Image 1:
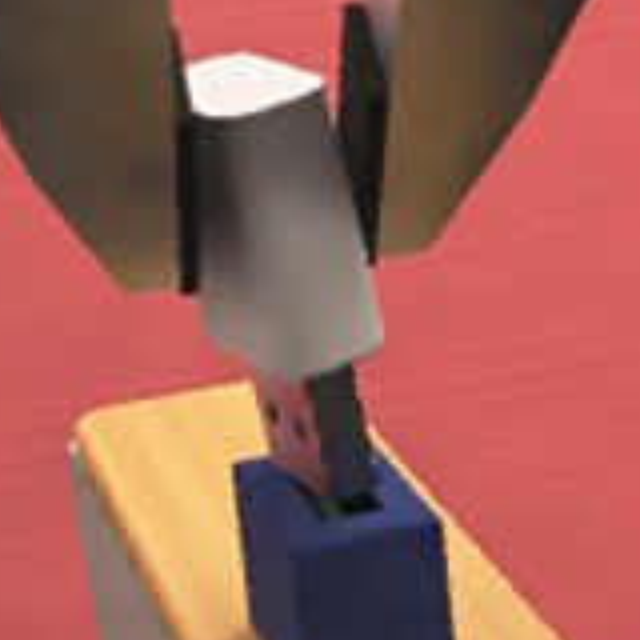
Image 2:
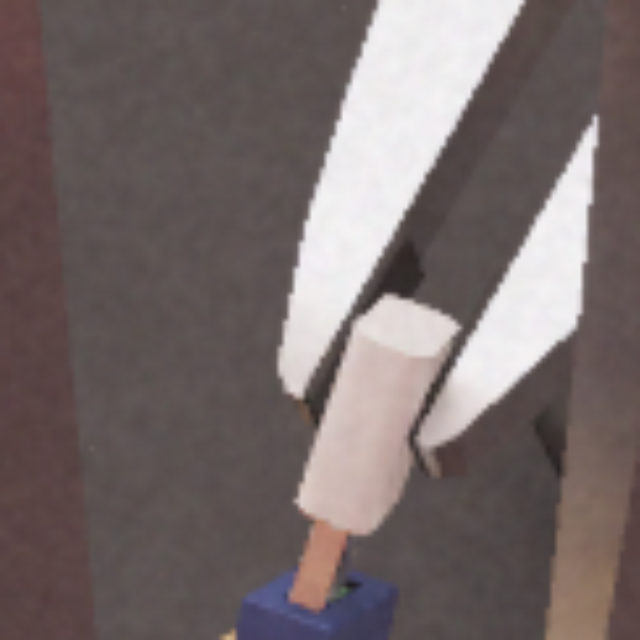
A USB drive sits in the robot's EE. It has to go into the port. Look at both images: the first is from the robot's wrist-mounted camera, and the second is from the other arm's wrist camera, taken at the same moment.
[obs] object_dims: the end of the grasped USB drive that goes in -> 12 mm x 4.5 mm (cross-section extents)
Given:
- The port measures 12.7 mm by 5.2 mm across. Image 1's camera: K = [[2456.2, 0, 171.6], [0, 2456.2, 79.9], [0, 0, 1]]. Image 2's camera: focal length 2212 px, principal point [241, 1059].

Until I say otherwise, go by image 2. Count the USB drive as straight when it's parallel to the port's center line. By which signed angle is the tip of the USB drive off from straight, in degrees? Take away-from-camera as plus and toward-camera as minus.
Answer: +2°
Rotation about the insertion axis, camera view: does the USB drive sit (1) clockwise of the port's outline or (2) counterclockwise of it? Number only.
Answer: 2
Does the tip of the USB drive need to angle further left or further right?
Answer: Further right
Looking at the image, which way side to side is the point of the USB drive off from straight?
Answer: Left
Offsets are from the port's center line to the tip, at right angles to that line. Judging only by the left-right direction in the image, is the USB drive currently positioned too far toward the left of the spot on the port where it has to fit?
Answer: Yes
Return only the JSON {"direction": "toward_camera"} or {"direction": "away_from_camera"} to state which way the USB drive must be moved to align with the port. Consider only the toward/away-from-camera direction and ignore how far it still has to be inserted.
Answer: {"direction": "away_from_camera"}
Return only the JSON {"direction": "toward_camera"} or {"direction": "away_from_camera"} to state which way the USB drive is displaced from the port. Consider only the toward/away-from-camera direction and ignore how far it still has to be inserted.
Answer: {"direction": "toward_camera"}
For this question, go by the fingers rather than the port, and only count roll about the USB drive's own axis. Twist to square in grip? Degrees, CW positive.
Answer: +17°
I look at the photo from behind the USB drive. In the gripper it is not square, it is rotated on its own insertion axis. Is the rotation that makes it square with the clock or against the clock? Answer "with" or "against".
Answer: with
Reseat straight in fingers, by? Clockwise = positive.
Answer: +17°
